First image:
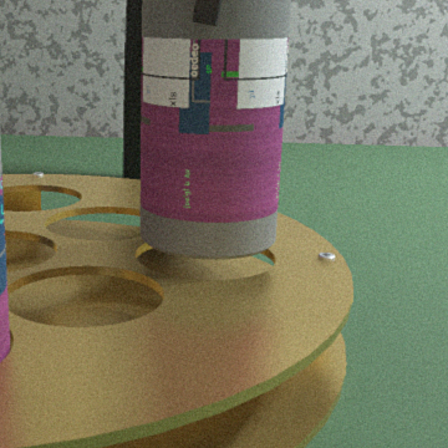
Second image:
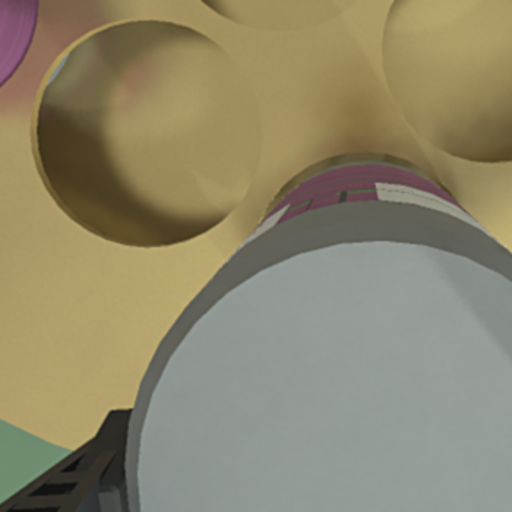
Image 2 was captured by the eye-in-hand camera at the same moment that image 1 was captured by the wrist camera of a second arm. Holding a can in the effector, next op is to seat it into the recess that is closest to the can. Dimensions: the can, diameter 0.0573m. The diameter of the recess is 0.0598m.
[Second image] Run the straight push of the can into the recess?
Yes. It's lined up and straight, so slide it straight in.

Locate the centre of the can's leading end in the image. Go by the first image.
(207, 239)

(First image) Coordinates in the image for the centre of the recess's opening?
(204, 255)

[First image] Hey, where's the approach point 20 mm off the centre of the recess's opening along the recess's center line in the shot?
(206, 209)

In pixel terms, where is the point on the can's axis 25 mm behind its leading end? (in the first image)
(209, 181)

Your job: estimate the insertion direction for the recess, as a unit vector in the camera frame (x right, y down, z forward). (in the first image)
[0.00, 0.96, 0.28]

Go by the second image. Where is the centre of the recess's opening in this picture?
(364, 263)

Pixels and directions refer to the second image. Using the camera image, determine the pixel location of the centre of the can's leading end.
(367, 271)

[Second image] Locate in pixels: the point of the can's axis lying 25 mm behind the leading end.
(368, 296)

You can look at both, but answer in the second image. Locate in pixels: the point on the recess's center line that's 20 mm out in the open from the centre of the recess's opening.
(364, 281)

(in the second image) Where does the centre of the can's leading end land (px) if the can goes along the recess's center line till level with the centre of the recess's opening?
(367, 265)

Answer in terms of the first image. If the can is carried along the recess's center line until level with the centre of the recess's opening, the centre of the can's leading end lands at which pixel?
(206, 254)

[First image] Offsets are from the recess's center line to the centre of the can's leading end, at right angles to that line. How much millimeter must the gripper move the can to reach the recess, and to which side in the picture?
0.7 mm to the left
